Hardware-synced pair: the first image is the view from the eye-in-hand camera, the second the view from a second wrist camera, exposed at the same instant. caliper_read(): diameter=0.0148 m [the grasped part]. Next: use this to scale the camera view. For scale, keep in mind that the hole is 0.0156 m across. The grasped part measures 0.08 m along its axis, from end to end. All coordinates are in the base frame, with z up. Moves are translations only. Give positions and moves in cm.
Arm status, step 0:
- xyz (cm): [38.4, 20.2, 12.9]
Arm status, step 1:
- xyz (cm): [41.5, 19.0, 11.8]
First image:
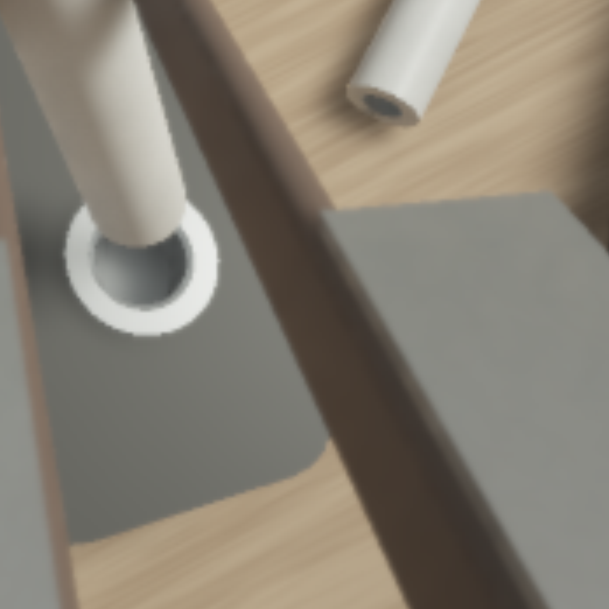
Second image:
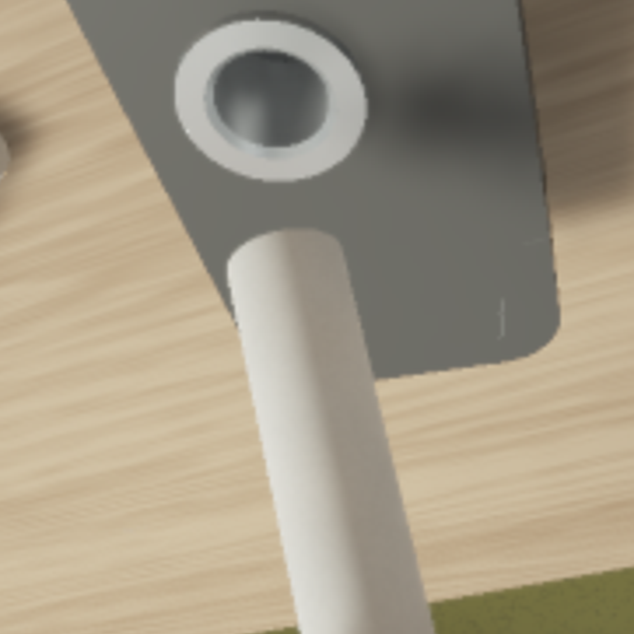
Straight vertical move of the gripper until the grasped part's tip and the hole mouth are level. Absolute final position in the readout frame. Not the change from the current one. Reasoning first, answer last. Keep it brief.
Now at [41.5, 19.0, 11.8]
Move by [0.0, 0.0, -2.4]
x: 41.5 + 0.0 = 41.5
y: 19.0 + 0.0 = 19.0
z: 11.8 - 2.4 = 9.4
Answer: [41.5, 19.0, 9.4]
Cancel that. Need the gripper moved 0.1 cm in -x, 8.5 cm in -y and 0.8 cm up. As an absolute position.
[41.4, 10.5, 12.6]
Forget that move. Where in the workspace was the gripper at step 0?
[38.4, 20.2, 12.9]
